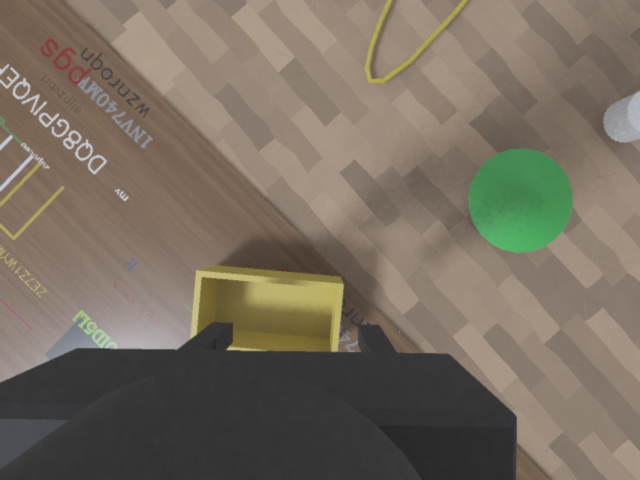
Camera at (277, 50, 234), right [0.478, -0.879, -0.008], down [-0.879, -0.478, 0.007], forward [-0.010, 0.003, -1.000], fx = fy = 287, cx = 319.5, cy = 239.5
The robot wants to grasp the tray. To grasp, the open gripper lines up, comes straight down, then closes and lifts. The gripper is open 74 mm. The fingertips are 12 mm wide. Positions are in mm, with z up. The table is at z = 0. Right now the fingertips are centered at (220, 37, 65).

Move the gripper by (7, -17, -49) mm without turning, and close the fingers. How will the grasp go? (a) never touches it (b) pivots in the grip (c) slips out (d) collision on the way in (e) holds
e

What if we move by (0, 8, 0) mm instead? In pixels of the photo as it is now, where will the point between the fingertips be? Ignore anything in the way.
(282, 326)

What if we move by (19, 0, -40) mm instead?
(312, 292)

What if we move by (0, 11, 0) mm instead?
(278, 324)

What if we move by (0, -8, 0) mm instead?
(308, 340)
